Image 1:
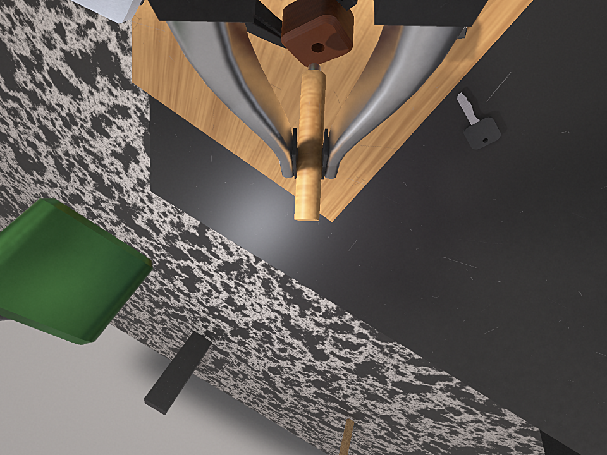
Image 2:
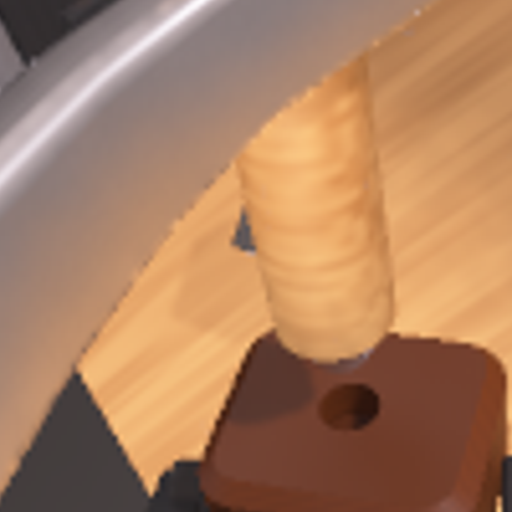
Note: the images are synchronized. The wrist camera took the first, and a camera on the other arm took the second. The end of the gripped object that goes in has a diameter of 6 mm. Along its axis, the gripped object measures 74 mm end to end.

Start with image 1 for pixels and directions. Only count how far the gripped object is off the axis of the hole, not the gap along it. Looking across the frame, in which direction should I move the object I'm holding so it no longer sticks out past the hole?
To the right.
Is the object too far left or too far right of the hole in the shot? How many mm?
Left, 1.3 mm
